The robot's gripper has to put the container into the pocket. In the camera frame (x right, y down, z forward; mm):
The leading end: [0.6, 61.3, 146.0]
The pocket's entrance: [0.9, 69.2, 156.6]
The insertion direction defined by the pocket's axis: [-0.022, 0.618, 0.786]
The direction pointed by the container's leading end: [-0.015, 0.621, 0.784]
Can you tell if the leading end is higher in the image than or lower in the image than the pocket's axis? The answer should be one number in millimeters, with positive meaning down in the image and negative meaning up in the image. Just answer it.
+0.3
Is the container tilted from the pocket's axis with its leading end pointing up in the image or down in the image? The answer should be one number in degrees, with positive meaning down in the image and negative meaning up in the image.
0
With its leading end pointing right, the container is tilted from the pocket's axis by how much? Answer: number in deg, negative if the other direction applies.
0
